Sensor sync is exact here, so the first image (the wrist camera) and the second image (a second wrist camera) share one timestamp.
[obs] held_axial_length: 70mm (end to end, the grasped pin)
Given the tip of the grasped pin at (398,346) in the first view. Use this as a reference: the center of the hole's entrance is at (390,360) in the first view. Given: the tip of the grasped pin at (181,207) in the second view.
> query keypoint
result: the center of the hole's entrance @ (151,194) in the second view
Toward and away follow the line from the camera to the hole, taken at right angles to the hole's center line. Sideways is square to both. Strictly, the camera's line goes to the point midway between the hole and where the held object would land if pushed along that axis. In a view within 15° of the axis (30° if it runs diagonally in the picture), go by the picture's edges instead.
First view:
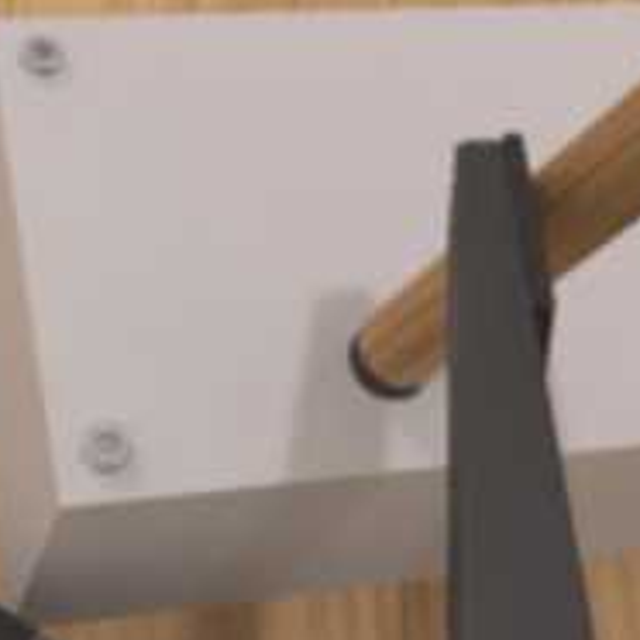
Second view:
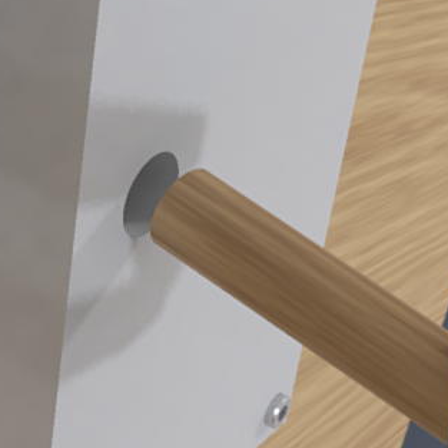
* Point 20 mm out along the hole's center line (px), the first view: (448,275)
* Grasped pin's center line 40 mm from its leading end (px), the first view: (582,198)
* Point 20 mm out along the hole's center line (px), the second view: (319,272)
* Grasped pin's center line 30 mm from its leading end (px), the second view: (415,365)
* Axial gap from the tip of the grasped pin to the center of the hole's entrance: 4 mm
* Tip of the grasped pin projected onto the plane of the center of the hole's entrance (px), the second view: (151,193)
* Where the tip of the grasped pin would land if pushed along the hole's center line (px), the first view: (388,360)
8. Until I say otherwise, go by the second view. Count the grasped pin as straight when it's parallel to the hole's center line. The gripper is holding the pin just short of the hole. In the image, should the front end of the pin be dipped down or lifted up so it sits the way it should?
down
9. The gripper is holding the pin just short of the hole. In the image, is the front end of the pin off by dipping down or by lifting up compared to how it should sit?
up
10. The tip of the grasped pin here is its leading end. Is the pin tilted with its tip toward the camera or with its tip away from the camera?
It's tilted 2° with its tip away from the camera.
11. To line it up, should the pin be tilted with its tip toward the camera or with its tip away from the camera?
Tilt it 2° with its tip toward the camera.
